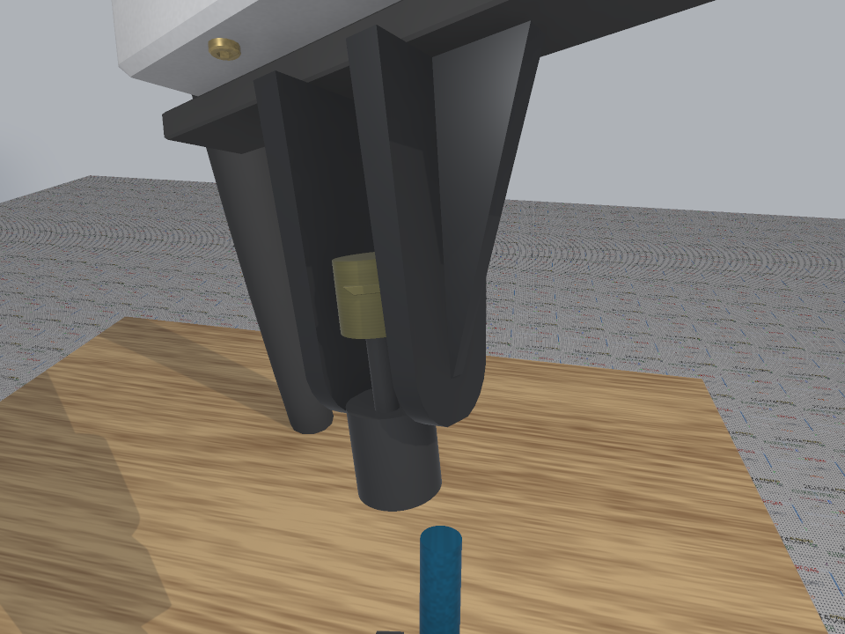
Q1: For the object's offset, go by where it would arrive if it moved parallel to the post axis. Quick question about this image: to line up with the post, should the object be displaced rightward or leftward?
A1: It should be displaced rightward.
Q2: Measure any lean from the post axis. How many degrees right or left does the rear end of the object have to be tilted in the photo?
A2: 6° right.
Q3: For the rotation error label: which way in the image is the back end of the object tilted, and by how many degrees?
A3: Left, 6°
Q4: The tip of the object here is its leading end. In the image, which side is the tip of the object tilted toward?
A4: Right
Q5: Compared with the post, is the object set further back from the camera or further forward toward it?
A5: Further back
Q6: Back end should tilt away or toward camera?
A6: away
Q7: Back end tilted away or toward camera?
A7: toward
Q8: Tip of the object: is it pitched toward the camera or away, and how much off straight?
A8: Away, 3°
